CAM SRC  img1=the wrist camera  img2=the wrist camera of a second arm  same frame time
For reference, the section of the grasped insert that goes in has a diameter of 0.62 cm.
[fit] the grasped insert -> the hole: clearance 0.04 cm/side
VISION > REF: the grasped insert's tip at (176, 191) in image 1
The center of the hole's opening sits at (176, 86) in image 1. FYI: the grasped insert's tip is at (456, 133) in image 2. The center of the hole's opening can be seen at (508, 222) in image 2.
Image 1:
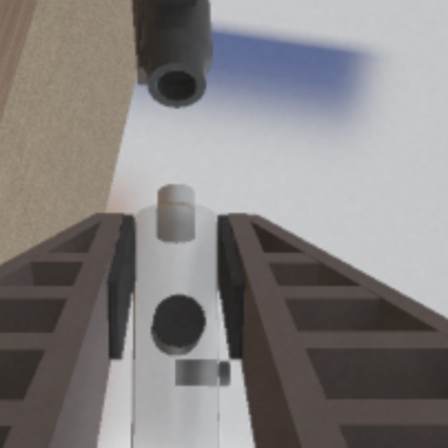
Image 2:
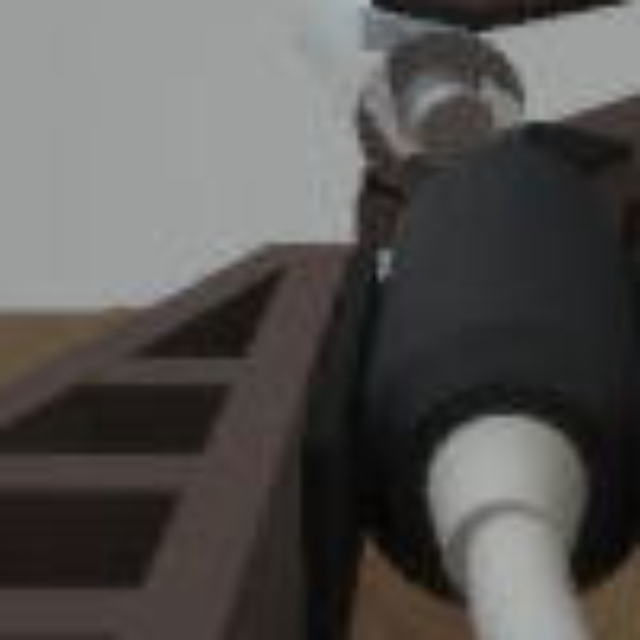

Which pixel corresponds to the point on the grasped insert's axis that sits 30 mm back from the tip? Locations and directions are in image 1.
(175, 381)
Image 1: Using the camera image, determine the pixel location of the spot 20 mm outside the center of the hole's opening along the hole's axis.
(176, 169)
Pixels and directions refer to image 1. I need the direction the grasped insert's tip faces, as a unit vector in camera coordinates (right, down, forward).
[0.00, -0.90, 0.43]
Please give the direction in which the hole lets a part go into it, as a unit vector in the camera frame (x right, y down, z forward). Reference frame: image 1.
[-0.01, -0.76, 0.65]
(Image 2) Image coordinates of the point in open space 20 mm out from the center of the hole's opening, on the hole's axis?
(508, 141)
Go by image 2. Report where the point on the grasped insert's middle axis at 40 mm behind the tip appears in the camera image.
(358, 21)
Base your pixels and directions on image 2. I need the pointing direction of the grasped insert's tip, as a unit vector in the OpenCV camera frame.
[0.26, 0.25, -0.93]
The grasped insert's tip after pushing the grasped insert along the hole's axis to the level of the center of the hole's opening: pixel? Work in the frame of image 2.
(447, 219)
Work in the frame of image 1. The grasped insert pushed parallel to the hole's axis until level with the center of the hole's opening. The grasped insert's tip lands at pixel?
(176, 102)
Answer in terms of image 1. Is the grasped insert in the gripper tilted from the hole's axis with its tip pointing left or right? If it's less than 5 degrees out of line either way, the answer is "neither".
neither
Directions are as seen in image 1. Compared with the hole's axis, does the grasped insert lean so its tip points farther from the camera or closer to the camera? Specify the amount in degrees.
closer, 15.0 degrees
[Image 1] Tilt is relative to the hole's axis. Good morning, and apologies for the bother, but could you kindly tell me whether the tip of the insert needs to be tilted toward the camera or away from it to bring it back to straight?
Away
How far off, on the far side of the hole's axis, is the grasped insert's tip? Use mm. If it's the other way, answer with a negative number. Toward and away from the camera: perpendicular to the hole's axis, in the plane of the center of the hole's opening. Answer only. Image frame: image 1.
3.8
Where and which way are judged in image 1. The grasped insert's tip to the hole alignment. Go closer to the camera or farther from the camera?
closer
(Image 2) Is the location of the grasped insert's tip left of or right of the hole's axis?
left
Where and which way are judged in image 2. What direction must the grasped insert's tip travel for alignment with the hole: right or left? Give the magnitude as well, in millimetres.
right, 3.8 mm
